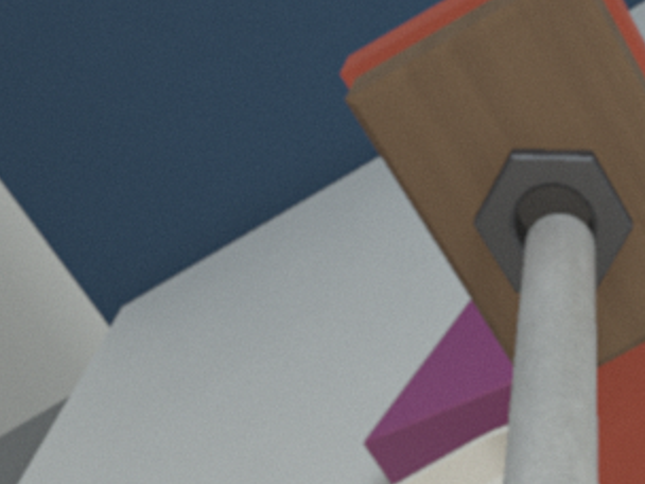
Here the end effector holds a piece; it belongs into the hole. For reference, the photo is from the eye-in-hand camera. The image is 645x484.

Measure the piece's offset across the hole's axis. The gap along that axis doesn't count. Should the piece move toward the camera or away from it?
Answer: toward
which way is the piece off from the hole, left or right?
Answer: right
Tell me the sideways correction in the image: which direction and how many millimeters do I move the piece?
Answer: Left, 1 mm
